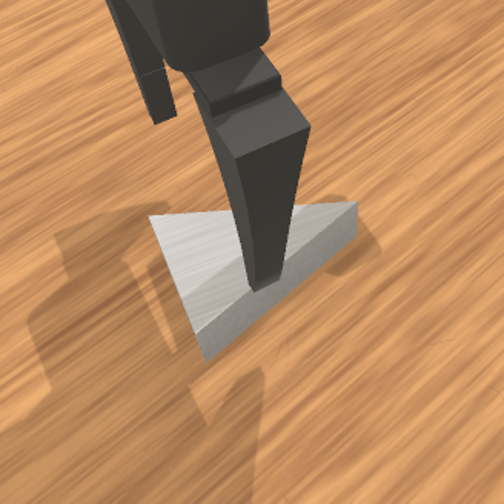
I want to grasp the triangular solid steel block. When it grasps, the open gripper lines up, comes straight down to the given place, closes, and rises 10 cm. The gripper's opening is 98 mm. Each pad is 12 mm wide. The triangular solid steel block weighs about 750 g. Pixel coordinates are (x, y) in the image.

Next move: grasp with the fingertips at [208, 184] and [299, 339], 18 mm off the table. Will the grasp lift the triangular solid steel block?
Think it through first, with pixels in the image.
Way in: clear.
The fingers overlap it by 13 mm from their tips.
Width at the pads: 44 mm
Once gripped, the pads press on it about 20° from head-on.
Weight: about 750 g
Center of mass: [239, 264], 6 mm horizontally from the middle of where it's gripped
The pads can hold that.
Answer: Yes.
